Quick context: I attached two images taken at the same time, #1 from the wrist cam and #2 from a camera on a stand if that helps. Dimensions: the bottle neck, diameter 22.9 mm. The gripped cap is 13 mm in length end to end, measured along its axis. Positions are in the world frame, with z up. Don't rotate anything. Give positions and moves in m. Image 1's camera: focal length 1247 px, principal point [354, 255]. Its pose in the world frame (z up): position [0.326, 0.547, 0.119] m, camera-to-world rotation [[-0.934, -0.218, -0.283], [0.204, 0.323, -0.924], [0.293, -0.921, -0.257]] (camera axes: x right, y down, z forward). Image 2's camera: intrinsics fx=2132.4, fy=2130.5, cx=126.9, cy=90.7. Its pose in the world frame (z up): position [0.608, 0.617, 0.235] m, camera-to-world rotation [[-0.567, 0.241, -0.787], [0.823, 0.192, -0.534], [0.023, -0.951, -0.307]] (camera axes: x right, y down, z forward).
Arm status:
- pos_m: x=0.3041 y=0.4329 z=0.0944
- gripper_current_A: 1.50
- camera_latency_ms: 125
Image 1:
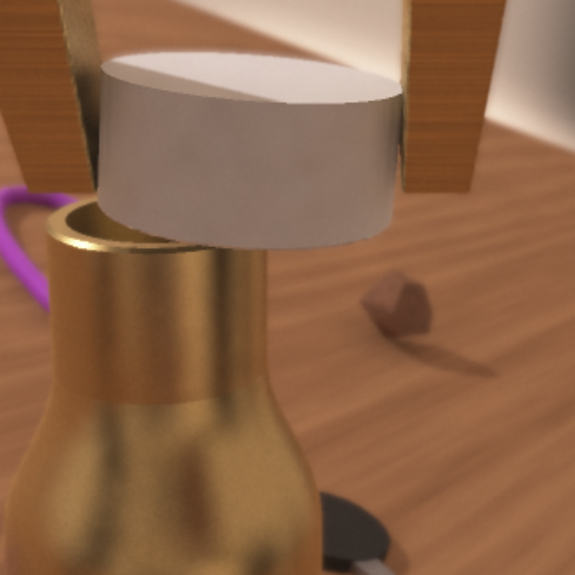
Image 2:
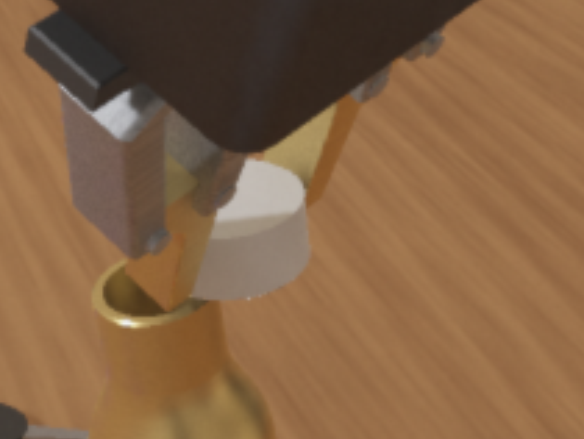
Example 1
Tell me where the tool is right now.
x=0.3041 y=0.4329 z=0.0944

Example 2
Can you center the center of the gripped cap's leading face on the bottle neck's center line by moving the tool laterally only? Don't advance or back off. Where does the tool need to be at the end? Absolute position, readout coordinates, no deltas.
x=0.3114 y=0.4200 z=0.0920
